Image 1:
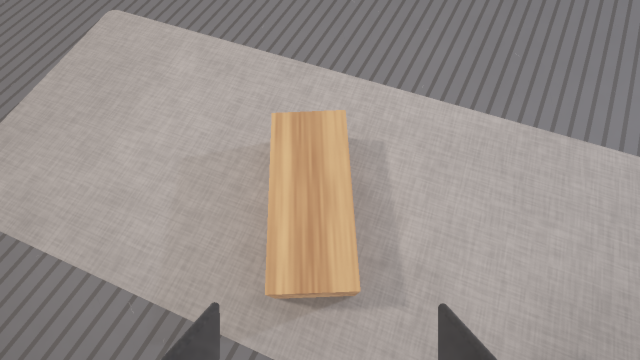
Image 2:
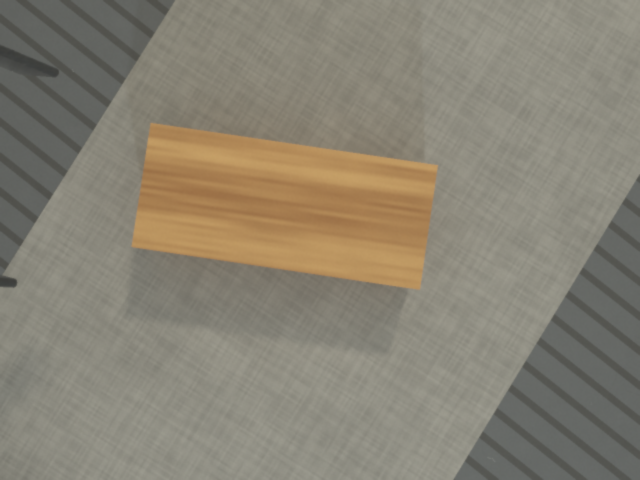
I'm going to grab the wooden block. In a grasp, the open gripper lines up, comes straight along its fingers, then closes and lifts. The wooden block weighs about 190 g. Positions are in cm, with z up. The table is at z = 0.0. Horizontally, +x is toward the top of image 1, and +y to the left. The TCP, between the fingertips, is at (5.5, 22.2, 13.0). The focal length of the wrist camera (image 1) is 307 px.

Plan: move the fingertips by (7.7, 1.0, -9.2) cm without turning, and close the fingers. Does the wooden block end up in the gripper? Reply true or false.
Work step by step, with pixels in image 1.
Open fingertips: (263, 201) and (361, 201)
Their height above the table: 3.8 cm
Way in: clear.
The fingers overlap it by 0.7 cm from their tips.
Width at the pads: 5.7 cm
Once gripped, the pads press on it head-on.
Weight: about 190 g
Center of mass: (311, 200)
The pads can hold that.
Answer: true

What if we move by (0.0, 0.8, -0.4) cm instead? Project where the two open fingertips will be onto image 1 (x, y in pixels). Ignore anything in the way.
(201, 330) and (408, 331)

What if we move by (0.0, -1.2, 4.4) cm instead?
(207, 340) and (582, 342)
